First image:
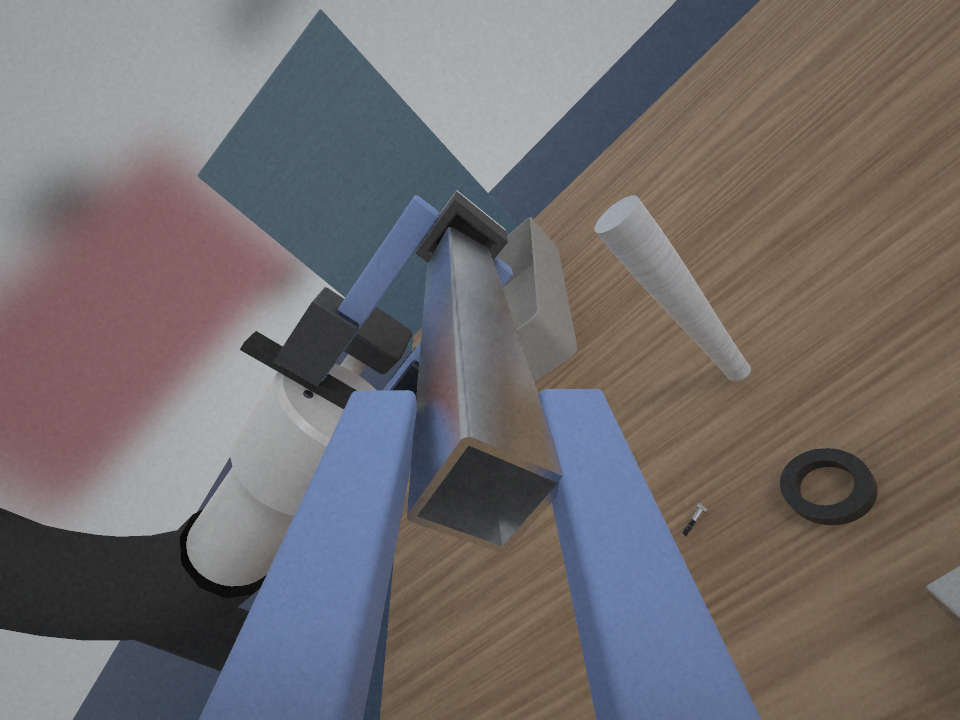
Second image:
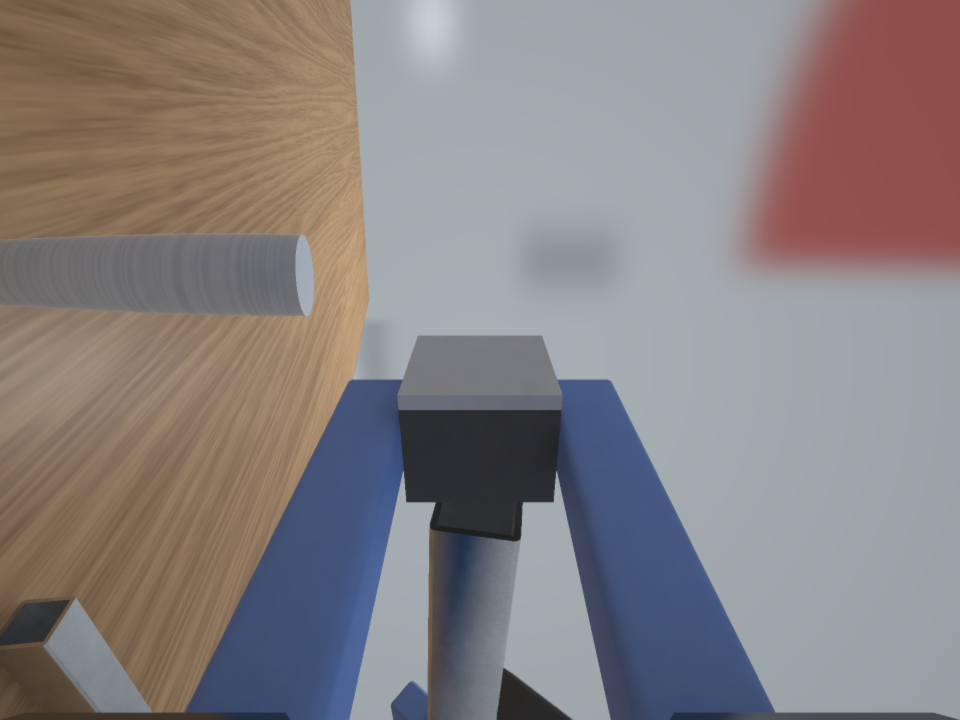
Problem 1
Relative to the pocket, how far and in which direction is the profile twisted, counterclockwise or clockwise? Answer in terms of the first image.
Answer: It's twisted 7° counterclockwise.
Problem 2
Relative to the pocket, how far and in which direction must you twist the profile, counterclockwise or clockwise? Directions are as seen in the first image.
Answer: Twist it 7° clockwise.
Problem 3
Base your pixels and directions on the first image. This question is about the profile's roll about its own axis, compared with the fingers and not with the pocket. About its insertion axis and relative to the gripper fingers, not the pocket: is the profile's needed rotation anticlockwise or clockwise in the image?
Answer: anticlockwise
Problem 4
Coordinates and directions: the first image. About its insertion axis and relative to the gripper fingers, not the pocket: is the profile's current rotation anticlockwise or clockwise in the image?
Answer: clockwise
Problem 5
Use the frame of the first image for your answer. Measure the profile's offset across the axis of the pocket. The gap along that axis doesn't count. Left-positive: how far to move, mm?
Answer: -0.9 mm
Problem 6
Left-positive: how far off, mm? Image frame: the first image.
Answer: 0.9 mm
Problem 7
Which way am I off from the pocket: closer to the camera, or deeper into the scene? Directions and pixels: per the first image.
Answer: Deeper into the scene.
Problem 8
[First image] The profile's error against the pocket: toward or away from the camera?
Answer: Away
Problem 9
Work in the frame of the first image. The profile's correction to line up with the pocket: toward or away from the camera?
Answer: Toward
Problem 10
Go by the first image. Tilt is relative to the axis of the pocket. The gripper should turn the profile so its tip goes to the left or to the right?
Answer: So the tip goes to the right.
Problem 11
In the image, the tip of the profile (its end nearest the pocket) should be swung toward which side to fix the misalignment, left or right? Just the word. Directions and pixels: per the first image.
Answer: right
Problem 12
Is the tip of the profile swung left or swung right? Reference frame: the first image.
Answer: It's swung left.
